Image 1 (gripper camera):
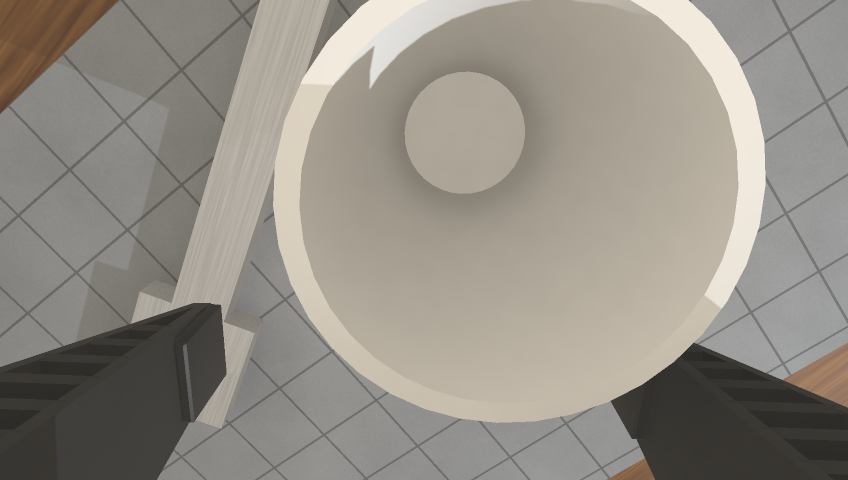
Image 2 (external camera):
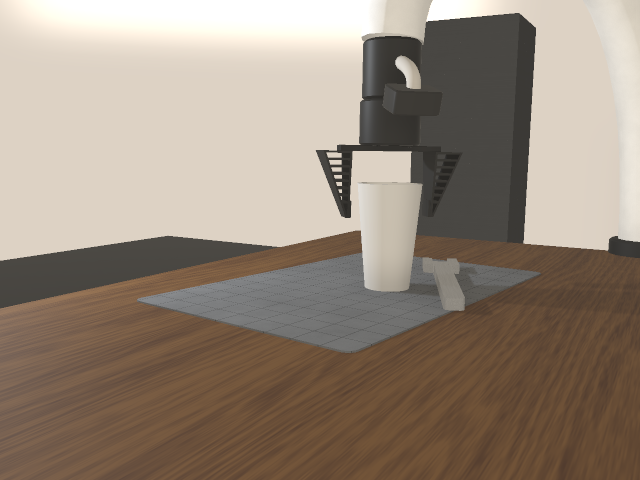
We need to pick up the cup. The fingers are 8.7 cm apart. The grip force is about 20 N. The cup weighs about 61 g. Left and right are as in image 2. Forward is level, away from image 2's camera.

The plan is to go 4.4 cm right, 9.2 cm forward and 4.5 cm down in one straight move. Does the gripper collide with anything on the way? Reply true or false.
false
